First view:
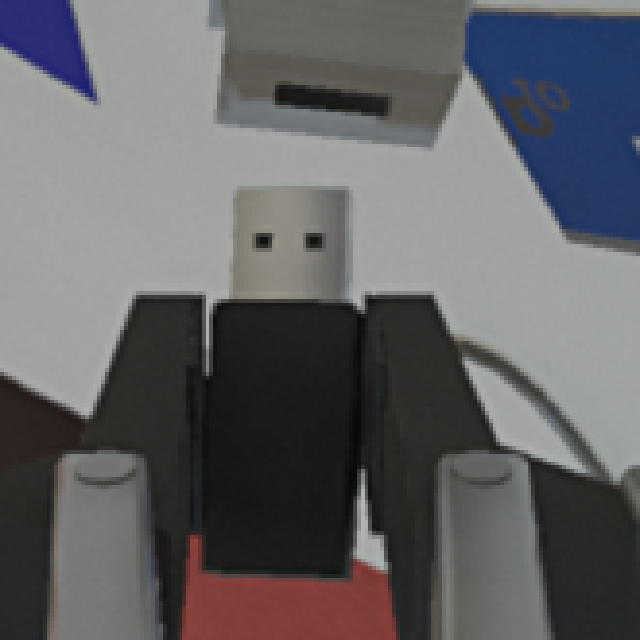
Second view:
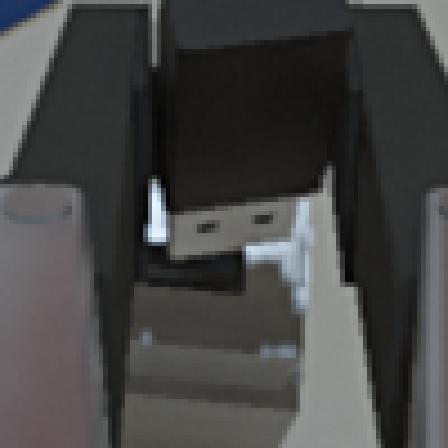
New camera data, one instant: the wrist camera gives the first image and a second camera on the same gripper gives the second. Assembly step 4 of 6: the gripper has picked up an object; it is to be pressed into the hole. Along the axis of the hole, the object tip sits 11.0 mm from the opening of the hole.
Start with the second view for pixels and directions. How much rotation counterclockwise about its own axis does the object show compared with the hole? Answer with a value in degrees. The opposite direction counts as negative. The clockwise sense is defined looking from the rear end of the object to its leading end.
+15

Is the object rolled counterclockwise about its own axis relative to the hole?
Yes

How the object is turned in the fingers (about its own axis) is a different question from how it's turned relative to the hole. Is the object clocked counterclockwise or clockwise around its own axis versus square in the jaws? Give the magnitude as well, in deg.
Counterclockwise, 11°

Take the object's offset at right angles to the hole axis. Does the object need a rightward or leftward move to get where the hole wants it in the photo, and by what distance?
Leftward, 3.0 mm

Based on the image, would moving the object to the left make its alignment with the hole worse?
No

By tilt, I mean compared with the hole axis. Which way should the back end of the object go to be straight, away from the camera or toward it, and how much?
Toward the camera, 7 degrees.

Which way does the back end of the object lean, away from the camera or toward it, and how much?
Away from the camera, 7 degrees.

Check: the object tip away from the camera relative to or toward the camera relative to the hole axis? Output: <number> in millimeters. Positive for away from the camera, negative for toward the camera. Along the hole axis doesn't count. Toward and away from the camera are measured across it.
+0.9

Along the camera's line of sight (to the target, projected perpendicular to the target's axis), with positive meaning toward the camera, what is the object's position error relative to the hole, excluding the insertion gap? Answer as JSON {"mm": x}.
{"mm": -0.9}

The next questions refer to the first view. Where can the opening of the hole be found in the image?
[333, 100]

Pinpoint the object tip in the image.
[294, 194]

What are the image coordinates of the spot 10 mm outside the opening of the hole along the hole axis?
[326, 187]

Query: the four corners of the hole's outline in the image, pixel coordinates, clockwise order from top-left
[276, 82], [395, 96], [388, 118], [272, 105]

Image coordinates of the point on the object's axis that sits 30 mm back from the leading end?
[281, 484]

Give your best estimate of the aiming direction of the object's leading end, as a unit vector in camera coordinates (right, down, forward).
[0.05, -0.98, 0.20]

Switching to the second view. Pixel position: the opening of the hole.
[185, 265]

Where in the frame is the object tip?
[227, 230]

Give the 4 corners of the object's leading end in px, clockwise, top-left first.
[162, 218], [283, 201], [293, 242], [170, 259]

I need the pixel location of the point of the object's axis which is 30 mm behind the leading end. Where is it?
[249, 62]

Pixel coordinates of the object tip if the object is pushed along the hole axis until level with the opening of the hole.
[216, 265]

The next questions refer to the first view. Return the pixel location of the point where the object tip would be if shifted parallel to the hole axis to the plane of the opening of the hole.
[303, 99]
